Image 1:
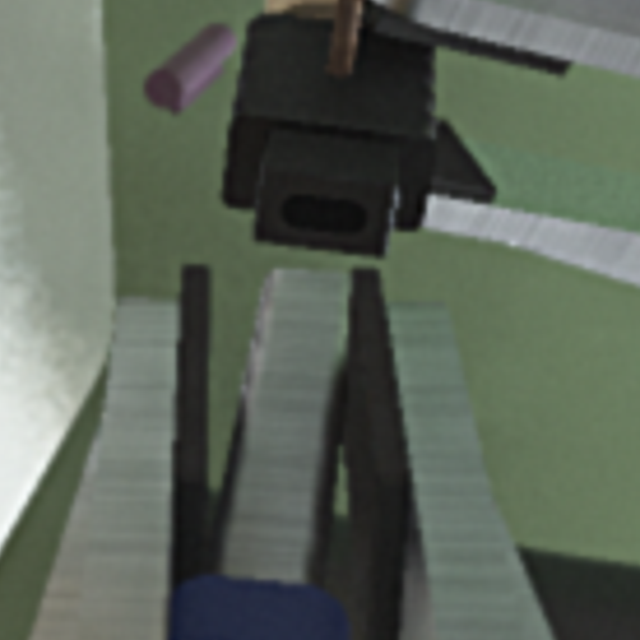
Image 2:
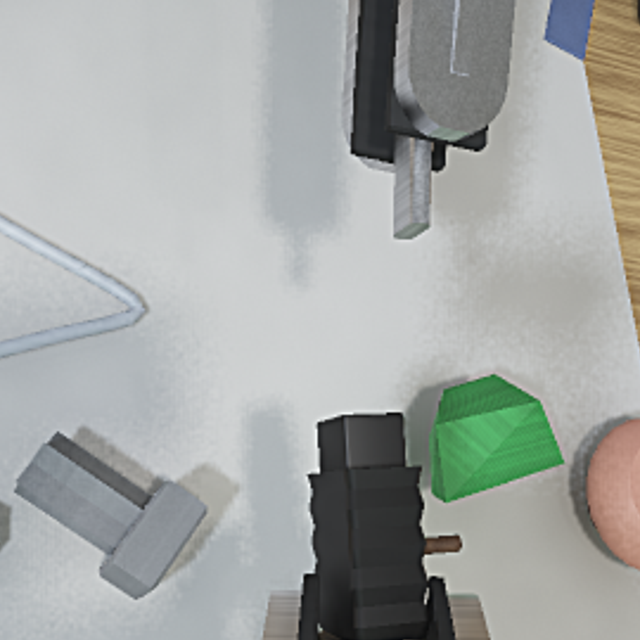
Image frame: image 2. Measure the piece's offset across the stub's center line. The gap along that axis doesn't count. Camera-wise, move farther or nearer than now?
Farther

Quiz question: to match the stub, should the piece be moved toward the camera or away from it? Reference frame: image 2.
Away from it

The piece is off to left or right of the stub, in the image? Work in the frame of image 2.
Left

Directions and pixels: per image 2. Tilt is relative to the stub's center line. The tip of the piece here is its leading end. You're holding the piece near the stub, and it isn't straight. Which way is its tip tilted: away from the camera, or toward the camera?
toward

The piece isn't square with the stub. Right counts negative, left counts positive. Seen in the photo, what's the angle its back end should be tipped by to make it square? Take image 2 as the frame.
5°

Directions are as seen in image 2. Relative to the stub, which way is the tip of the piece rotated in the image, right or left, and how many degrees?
Left, 5 degrees
